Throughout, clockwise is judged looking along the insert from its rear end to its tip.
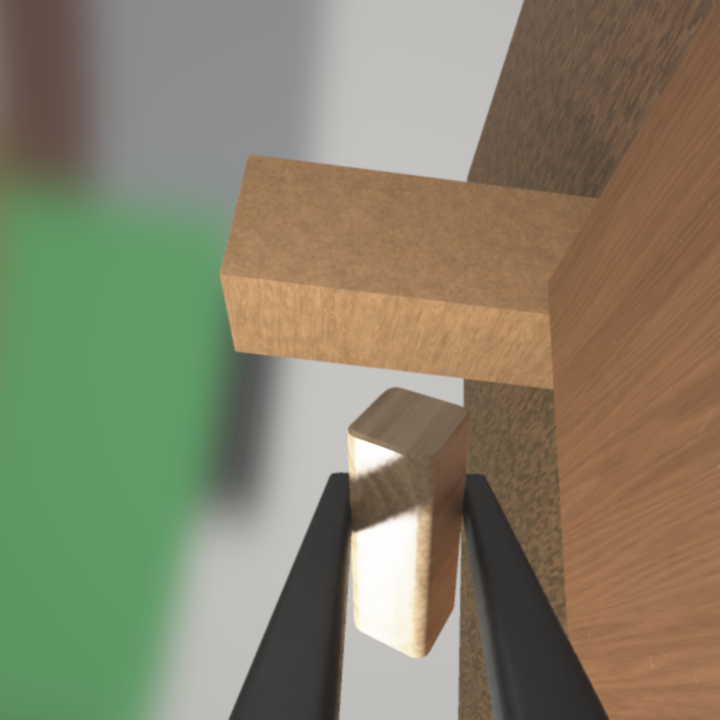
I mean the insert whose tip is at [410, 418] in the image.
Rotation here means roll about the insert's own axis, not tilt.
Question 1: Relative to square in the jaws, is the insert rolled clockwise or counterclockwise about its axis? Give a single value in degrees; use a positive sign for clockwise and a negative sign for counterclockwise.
-29
